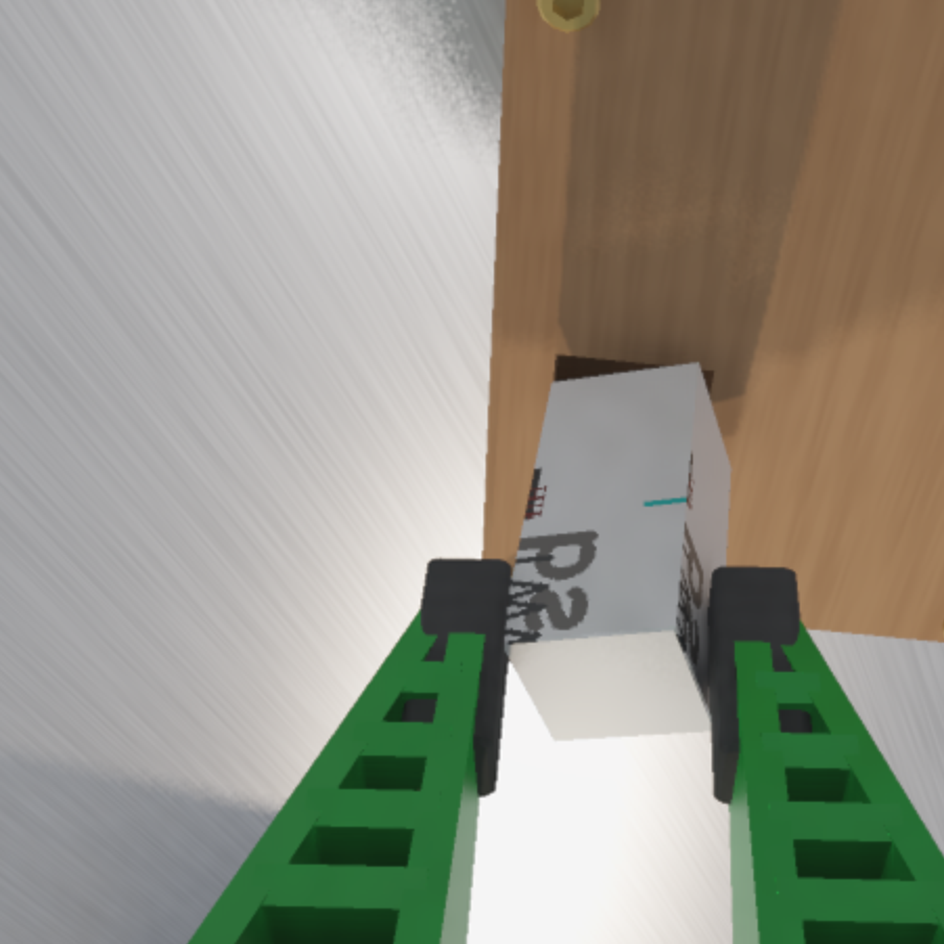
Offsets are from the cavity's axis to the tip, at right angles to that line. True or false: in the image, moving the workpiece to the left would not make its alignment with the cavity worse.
True
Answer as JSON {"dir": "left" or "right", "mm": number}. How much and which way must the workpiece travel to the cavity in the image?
{"dir": "left", "mm": 1.9}
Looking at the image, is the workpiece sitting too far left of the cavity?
No
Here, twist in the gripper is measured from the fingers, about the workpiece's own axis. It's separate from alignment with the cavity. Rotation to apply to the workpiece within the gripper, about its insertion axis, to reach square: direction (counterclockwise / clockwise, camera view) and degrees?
clockwise, 16.8°
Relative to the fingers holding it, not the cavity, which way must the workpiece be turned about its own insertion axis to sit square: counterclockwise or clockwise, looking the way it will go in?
Clockwise
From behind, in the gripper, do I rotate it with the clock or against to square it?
with
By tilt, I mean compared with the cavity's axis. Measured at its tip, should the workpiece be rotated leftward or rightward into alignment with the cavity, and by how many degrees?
Leftward, 3.2°
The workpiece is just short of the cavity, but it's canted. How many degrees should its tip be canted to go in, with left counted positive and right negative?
+3.2°
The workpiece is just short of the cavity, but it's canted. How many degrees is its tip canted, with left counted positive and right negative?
-3.2°
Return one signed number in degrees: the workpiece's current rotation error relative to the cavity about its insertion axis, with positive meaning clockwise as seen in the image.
-21.2
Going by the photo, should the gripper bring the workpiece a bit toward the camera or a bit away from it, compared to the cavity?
A bit away from the camera, 2.4 mm.
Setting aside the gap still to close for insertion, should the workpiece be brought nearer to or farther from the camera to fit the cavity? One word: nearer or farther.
farther
